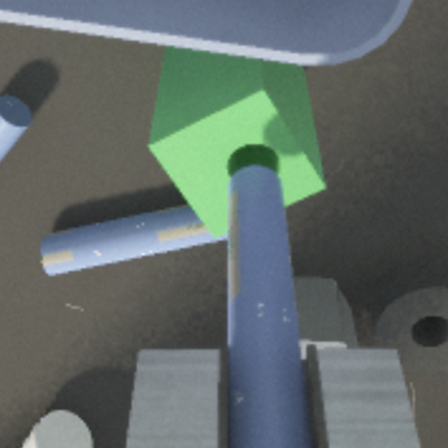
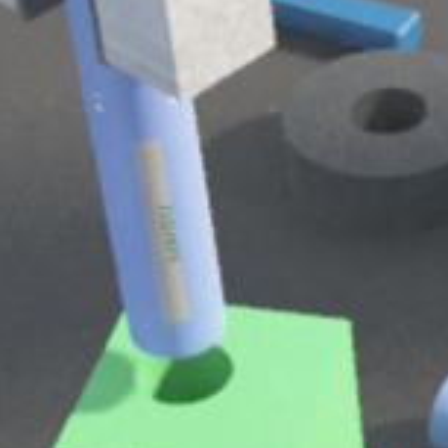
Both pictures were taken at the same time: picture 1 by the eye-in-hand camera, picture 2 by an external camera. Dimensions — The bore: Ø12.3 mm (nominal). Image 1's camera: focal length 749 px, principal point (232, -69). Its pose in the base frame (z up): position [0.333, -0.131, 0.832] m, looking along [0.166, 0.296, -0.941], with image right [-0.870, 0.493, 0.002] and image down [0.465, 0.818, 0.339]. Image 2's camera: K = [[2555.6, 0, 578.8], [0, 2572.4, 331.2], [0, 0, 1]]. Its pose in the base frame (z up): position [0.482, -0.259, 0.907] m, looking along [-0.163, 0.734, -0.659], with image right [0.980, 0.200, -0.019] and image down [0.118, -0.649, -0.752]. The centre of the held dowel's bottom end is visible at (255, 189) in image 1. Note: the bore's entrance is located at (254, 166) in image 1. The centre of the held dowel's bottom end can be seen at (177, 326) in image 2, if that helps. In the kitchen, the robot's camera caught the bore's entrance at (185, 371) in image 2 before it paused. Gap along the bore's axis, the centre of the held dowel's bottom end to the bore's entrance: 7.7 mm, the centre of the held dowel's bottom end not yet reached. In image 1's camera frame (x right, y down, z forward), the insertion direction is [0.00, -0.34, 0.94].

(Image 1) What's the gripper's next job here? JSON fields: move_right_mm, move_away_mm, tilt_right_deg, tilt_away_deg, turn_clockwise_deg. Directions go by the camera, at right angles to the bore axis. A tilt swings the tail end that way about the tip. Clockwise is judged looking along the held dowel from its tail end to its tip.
{"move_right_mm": 0.0, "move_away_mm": 0.0, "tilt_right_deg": 0, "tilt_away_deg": 0, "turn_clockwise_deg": 0}
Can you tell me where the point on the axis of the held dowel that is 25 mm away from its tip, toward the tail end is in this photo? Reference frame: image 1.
(260, 278)
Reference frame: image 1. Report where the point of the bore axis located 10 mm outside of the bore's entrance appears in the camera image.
(255, 196)
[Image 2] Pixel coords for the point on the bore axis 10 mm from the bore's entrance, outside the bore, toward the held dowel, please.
(175, 311)
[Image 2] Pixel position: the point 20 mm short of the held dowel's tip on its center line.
(155, 198)
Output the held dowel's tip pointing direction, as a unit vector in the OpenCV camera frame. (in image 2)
[0.03, 0.75, 0.66]
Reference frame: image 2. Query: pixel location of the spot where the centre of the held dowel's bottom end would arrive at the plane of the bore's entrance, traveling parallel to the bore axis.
(185, 372)
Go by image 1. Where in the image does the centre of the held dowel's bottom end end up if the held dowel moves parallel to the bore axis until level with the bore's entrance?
(254, 166)
